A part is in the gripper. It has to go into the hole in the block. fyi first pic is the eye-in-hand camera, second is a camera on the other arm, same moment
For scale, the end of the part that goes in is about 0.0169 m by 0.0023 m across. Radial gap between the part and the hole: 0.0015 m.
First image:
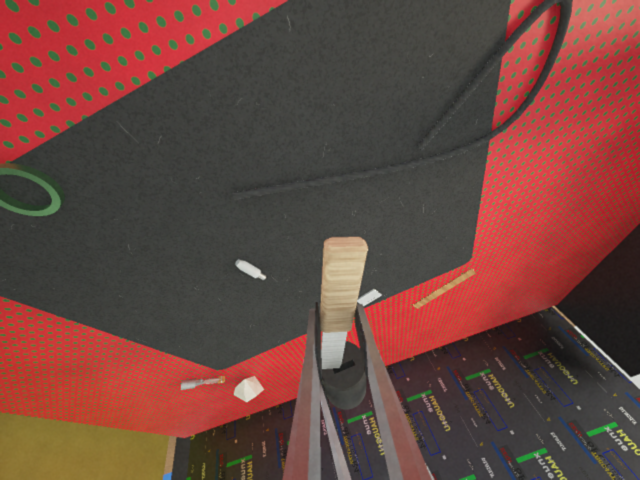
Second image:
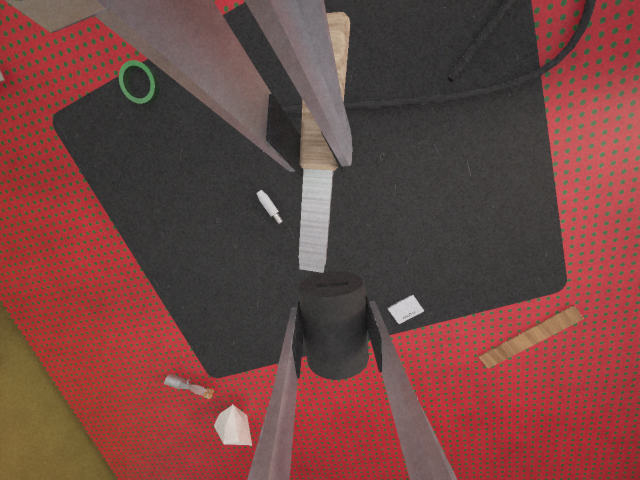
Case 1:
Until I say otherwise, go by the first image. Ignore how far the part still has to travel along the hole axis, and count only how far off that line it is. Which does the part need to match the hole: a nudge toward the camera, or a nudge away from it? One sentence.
It needs a nudge away from the camera.
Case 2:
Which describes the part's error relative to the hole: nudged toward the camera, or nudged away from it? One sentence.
It's nudged toward the camera.
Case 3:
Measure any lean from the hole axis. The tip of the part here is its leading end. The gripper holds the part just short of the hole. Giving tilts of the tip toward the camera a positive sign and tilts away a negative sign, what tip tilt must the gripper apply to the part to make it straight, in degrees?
-2°
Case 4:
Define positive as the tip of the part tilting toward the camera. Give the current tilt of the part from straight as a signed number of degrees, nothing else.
2
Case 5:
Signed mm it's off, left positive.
12 mm
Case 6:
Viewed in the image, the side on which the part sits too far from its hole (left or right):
Left
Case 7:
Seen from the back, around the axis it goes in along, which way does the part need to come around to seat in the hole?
Counterclockwise
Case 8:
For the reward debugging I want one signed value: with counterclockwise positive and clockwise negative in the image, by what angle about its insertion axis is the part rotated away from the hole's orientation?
-14°
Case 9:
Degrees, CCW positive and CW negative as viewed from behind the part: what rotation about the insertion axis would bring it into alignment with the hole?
14°
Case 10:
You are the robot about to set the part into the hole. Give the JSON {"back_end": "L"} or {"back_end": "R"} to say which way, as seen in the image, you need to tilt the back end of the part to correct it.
{"back_end": "L"}
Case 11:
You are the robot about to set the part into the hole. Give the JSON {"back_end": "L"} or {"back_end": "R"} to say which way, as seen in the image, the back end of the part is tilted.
{"back_end": "R"}
